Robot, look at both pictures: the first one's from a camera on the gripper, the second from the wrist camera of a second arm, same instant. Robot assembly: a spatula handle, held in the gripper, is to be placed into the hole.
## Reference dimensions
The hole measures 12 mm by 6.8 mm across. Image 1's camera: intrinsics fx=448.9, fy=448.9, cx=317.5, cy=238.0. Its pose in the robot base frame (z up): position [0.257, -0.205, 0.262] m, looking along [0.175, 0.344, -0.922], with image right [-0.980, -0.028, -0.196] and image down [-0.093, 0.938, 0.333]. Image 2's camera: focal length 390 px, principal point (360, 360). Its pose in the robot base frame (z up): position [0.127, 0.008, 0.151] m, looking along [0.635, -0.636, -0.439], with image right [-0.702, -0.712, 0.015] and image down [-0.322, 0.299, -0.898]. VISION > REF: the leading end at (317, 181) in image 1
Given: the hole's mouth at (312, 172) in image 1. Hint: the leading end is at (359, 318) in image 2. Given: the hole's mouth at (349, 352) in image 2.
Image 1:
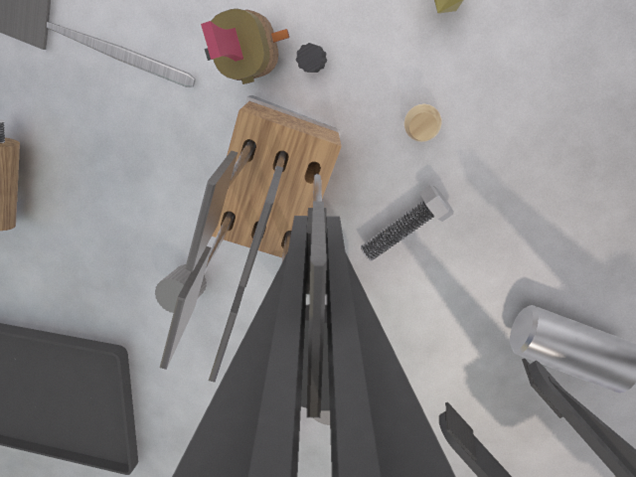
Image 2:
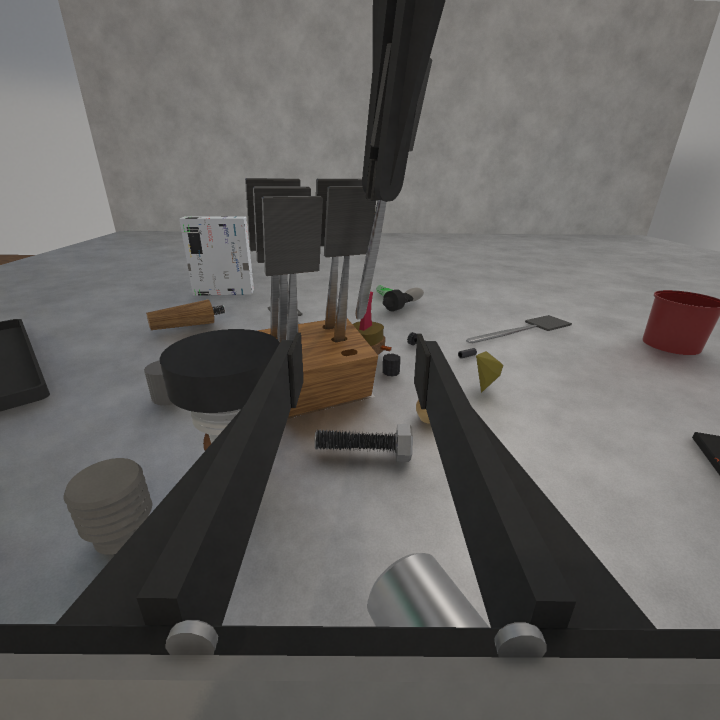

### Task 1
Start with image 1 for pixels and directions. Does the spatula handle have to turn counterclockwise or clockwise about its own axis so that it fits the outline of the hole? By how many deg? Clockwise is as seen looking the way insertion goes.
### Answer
clockwise, 17.5 degrees

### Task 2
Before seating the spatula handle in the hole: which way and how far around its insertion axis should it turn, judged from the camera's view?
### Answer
clockwise 17.5°

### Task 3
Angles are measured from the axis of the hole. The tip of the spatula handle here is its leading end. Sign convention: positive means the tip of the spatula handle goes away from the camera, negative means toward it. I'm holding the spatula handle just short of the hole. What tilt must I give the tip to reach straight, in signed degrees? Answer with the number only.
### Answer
-5.3

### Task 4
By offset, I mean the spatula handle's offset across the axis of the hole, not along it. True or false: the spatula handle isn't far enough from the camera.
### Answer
True

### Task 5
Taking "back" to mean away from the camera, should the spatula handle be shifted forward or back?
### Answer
back
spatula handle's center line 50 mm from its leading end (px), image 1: (317, 210)
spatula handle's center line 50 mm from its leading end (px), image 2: (374, 241)
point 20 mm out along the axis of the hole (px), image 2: (352, 327)
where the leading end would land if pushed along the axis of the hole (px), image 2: (355, 352)
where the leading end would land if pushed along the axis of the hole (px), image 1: (317, 166)

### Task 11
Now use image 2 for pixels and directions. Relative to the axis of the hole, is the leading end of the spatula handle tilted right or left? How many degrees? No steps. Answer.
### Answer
left, 3.5 degrees

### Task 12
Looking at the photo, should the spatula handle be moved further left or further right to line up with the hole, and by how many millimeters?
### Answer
Further left, 4.0 mm

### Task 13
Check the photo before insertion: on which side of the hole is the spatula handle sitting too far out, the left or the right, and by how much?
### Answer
The right, 4.0 mm
